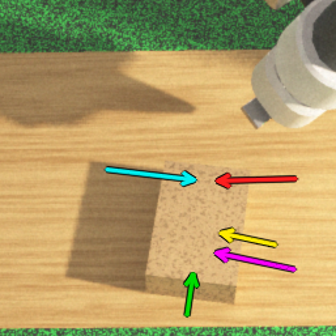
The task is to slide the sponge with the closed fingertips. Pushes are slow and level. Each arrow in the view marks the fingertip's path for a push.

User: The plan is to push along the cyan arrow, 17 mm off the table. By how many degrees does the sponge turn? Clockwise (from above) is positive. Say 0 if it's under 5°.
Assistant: 26

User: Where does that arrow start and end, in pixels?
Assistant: From (107, 169) to (193, 179)
